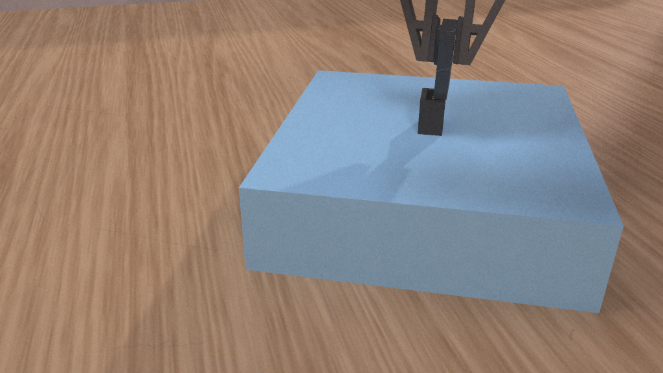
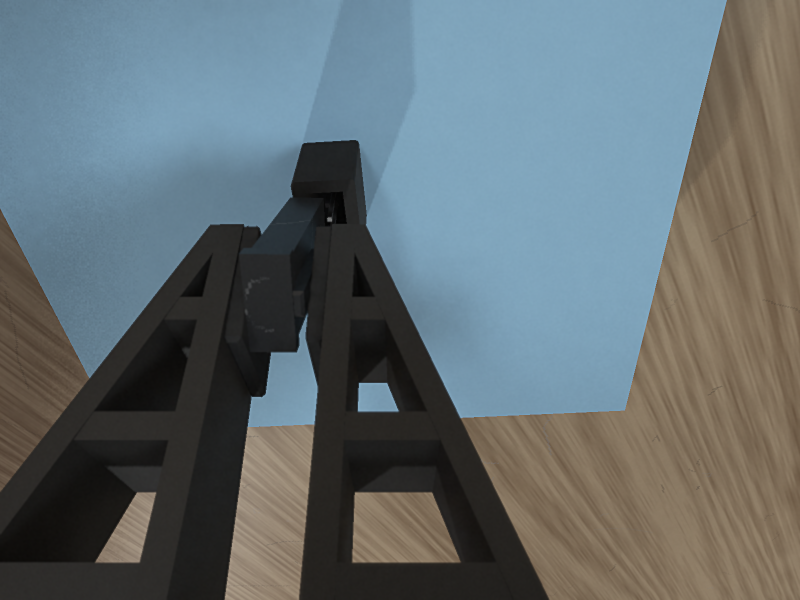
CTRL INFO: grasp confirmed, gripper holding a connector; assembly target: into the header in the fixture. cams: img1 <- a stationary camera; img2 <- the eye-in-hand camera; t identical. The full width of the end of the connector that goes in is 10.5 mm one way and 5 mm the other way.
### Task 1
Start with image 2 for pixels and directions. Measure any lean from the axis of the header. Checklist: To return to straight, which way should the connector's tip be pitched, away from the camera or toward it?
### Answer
The tip should be pitched 14° toward the camera.
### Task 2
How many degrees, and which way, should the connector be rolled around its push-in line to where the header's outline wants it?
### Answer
3° counterclockwise.
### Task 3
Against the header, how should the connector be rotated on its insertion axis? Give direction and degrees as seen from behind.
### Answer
Anticlockwise 3°
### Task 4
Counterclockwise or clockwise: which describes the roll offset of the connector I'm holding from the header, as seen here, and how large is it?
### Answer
Clockwise, 3°.
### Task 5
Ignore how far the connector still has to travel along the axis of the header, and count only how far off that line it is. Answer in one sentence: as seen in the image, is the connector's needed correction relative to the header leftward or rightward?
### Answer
Its needed correction is rightward.
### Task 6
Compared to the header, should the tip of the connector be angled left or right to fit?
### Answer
Left.
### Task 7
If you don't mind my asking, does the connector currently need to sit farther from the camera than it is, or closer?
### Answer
closer
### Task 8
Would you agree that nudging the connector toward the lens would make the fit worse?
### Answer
No
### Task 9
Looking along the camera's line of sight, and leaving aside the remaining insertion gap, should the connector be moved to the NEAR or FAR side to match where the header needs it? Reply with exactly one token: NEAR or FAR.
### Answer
NEAR
